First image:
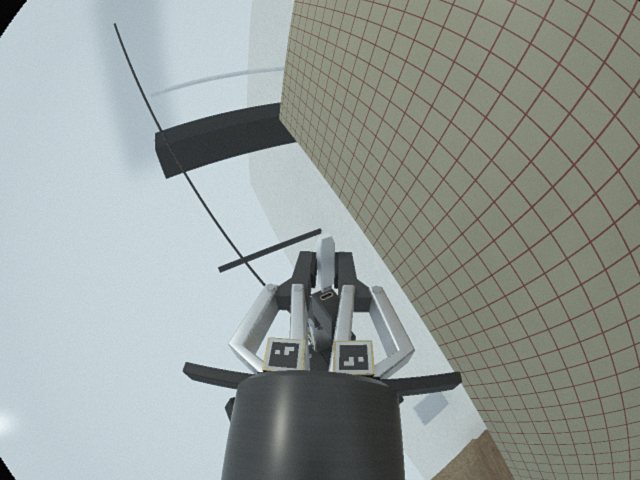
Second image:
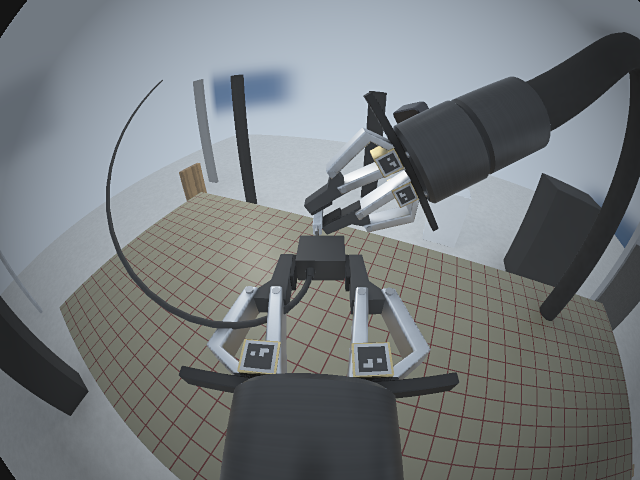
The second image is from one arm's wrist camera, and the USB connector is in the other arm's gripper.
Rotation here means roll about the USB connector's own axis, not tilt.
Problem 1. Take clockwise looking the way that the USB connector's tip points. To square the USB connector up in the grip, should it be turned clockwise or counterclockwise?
clockwise
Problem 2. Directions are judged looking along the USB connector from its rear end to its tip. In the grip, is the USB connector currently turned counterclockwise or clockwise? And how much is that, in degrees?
counterclockwise, 31°
